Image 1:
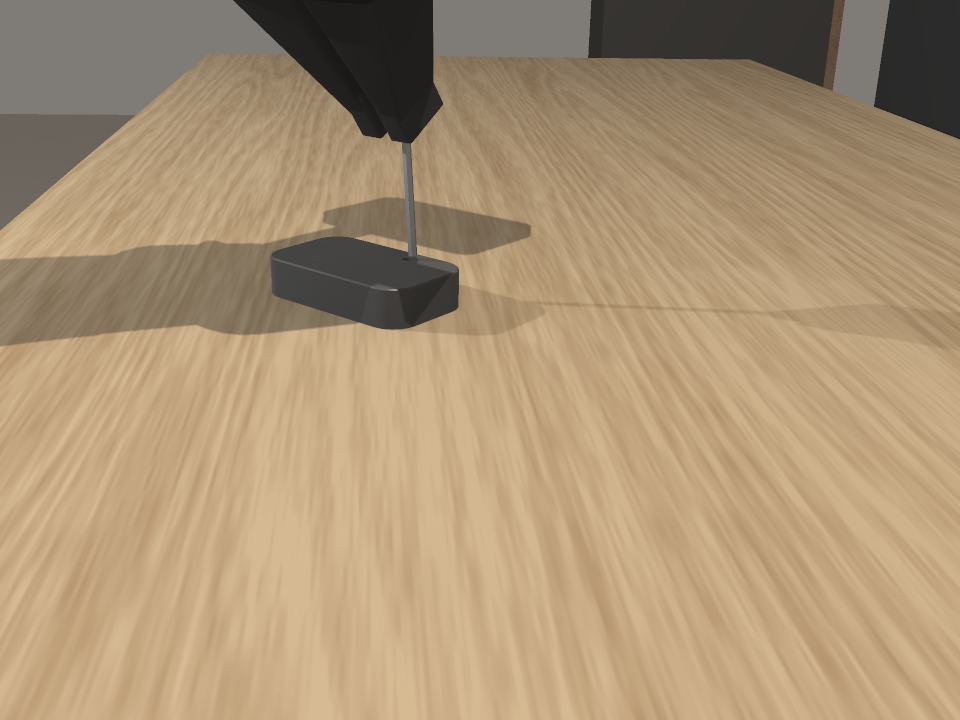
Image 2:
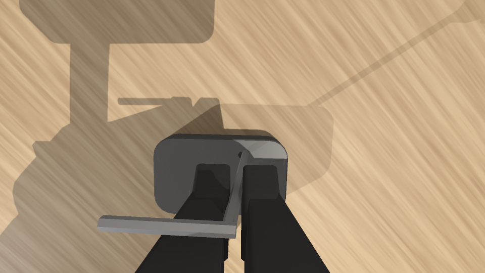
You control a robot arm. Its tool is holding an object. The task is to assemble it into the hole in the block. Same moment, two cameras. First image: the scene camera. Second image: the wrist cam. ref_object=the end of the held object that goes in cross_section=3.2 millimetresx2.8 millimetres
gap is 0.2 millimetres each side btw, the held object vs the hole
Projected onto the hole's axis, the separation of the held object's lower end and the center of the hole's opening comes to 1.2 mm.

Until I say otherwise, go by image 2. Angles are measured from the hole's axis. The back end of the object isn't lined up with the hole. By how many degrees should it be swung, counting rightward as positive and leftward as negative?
+4°
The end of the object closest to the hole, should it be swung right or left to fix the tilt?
It should be swung left.
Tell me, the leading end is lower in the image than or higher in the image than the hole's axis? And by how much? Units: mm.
higher, 1 mm
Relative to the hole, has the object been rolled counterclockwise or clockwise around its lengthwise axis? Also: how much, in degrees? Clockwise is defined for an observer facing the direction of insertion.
Unclear from this view: probably between 7 deg clockwise and 29 deg counterclockwise. I'd look again from closer, or from another side.
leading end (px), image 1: (412, 256)
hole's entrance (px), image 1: (406, 259)
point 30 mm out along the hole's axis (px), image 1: (406, 175)
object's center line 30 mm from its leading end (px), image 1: (408, 171)
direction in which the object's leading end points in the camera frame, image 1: [0.04, 0.94, 0.33]
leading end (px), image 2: (245, 152)
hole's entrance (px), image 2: (241, 155)
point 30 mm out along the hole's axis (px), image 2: (242, 172)
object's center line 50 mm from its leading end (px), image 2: (237, 187)
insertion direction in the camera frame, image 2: [-0.01, -0.15, 0.99]
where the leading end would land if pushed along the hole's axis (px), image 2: (245, 152)
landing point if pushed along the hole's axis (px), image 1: (412, 259)
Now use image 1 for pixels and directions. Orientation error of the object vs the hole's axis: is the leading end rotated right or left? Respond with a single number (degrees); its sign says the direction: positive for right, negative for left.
3
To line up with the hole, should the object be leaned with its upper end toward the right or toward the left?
Its upper end should be leaned toward the right.
